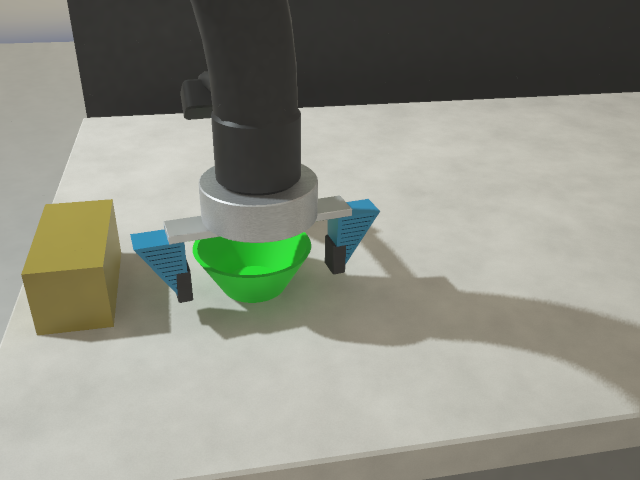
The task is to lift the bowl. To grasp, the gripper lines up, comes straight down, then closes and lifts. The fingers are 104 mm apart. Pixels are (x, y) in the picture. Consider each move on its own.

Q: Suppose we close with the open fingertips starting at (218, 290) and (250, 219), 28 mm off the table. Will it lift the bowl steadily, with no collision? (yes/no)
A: yes

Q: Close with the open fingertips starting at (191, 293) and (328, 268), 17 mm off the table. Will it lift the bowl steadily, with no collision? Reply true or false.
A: true

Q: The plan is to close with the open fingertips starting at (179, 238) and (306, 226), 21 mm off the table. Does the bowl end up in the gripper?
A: No.
